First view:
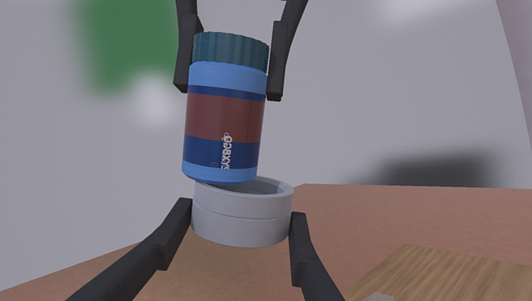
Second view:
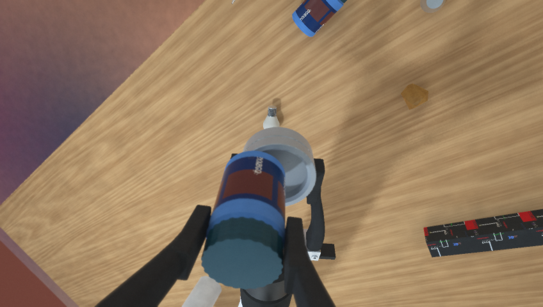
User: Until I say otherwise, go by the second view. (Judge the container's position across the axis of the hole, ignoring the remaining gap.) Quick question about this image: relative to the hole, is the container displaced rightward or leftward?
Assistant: It's displaced leftward.
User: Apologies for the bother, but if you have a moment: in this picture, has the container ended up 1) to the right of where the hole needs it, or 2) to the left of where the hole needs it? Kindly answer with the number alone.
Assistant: 2
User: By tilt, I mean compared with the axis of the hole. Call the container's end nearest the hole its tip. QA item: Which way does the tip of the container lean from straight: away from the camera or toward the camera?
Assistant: The tip leans 2° toward the camera.
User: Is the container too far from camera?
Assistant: No
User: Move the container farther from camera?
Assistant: Yes
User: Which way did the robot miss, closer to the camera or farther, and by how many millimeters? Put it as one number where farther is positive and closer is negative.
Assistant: -2.4 mm
